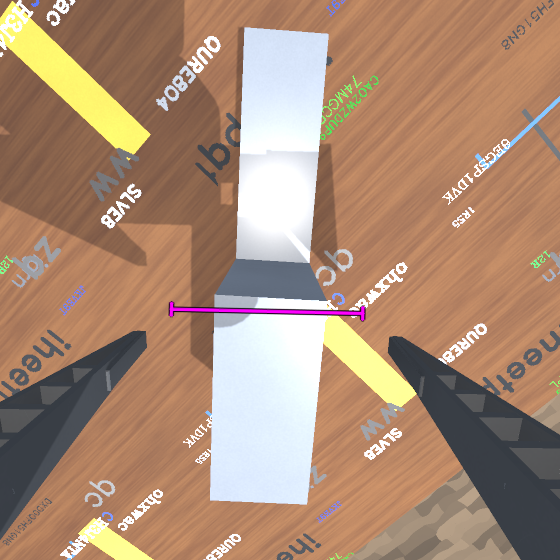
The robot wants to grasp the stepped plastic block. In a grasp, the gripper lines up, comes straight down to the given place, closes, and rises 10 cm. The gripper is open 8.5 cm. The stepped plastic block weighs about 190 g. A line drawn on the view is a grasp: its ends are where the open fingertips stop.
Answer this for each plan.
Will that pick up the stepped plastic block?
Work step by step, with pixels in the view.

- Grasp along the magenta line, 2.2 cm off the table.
Open fingertips: [171, 309] and [362, 313]
Way in: clear.
The fingers overlap it by 5.1 cm from their tips.
Width at the pads: 3.3 cm
Once gripped, the pads press on it head-on.
Weight: about 190 g
Center of mass: [269, 317], 0.1 cm horizontally from the middle of where it's gripped
The pads can hold that.
Answer: Yes
